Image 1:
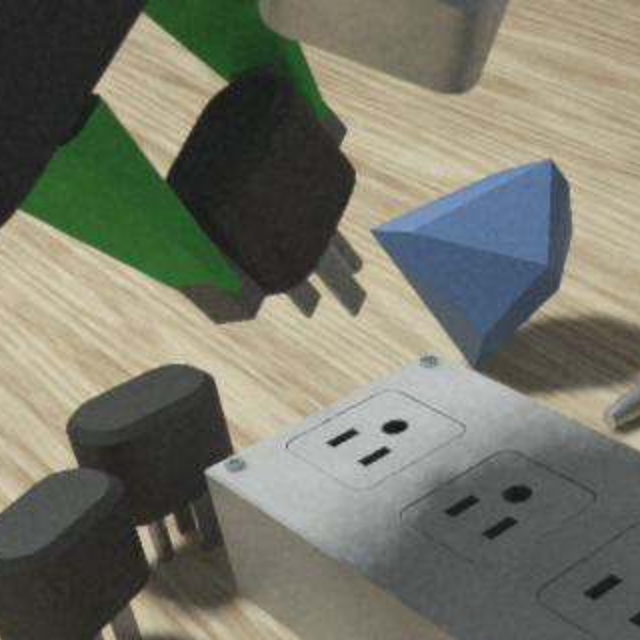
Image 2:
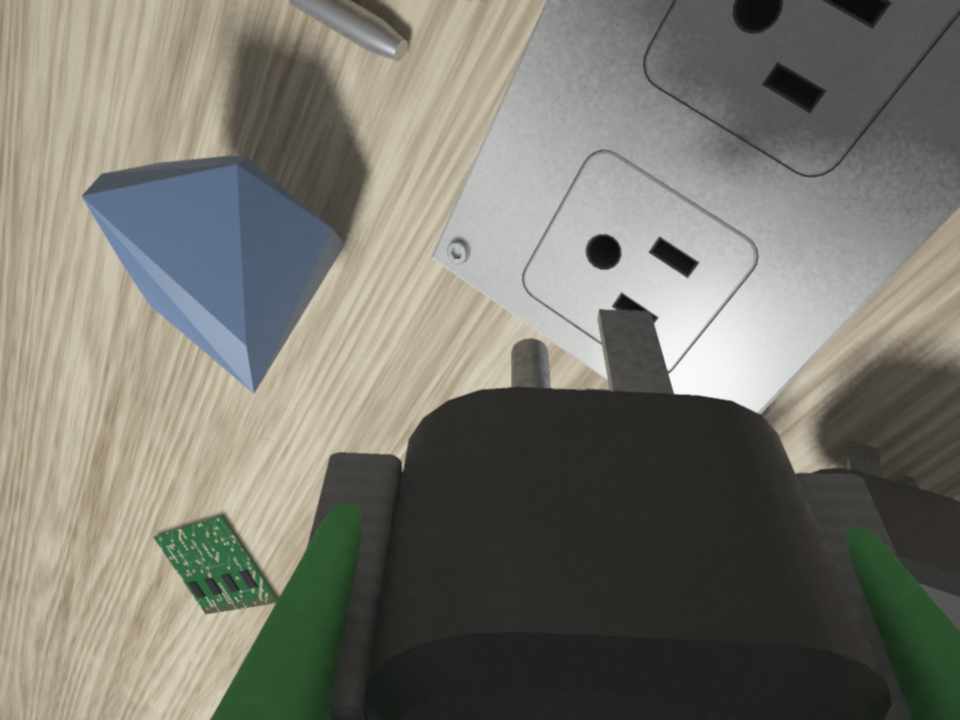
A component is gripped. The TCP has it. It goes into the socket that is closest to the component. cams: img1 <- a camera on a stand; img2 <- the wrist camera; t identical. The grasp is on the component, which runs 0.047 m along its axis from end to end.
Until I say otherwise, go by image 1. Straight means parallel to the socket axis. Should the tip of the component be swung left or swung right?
It should be swung left.
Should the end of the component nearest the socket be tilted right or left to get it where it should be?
left
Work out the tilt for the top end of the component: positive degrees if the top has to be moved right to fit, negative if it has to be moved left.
+23°
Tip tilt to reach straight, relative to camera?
14° toward the camera.
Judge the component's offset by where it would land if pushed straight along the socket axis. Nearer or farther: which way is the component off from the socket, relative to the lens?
Nearer
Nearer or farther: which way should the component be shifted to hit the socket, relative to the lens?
Farther
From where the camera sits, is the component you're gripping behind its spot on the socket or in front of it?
In front
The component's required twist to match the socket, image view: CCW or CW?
CW
